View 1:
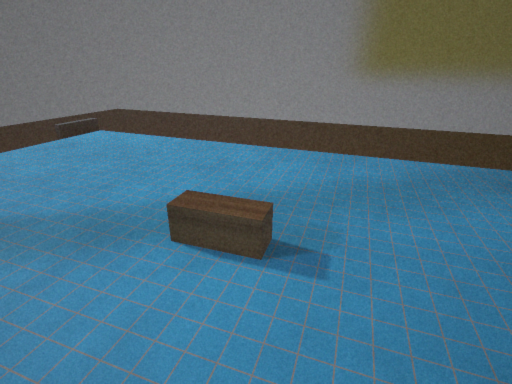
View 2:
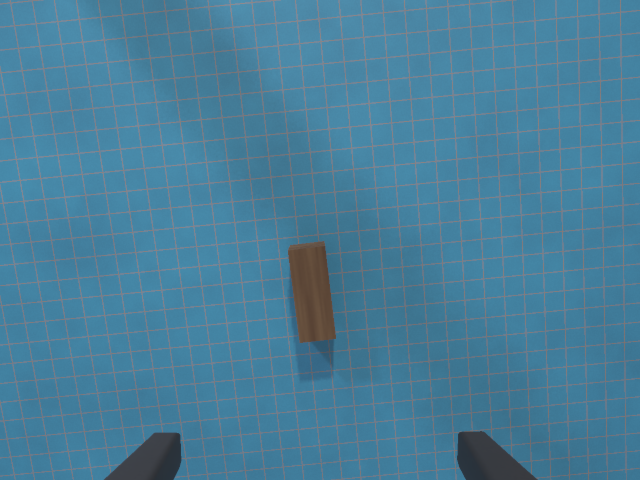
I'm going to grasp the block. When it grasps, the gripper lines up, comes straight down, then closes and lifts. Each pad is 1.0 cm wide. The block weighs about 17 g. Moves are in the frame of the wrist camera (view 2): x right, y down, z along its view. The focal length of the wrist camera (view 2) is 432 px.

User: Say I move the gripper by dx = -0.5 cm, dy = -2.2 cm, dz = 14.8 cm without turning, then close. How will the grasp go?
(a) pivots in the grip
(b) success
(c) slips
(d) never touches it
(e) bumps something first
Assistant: b

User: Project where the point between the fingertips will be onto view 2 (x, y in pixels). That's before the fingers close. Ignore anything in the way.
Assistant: (310, 292)

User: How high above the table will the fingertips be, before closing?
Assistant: 1.5 cm

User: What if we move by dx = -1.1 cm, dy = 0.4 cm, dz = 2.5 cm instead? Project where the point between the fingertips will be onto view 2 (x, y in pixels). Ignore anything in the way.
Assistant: (284, 422)

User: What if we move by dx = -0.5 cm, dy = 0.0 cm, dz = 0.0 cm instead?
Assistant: (299, 447)
